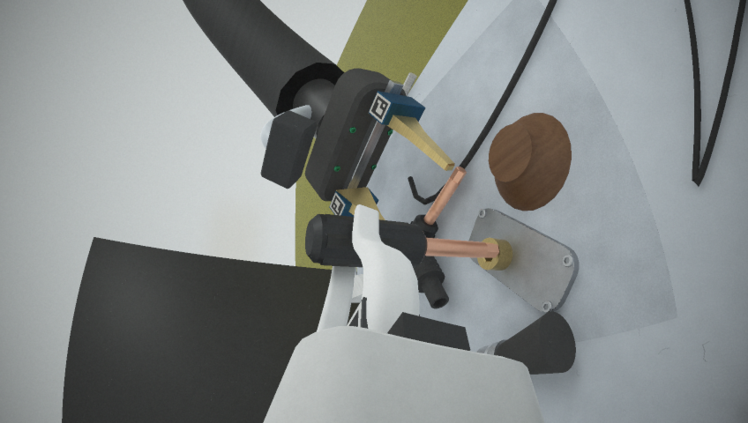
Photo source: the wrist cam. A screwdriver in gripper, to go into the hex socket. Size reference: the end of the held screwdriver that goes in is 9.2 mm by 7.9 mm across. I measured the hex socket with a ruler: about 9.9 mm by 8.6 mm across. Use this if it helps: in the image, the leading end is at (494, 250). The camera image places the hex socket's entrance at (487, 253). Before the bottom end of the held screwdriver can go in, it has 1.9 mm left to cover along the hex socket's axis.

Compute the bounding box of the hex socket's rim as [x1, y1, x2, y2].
[482, 246, 493, 260]
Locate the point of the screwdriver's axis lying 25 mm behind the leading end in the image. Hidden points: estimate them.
(462, 248)
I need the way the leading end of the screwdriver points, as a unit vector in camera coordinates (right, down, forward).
[0.91, 0.11, 0.40]
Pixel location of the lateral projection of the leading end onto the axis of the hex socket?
(485, 253)
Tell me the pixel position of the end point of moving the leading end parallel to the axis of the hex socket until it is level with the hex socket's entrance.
(496, 250)
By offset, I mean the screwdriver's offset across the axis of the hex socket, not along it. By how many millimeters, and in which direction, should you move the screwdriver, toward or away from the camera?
7 mm away from the camera
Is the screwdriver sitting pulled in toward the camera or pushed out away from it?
Pulled in toward the camera, 7 mm.
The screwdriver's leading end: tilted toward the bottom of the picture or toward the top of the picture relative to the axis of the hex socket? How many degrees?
2.2 degrees up
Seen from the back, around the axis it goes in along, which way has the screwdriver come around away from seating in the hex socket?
Clockwise
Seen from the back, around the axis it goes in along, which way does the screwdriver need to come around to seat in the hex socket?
Counterclockwise
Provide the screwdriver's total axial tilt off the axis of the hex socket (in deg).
2.3
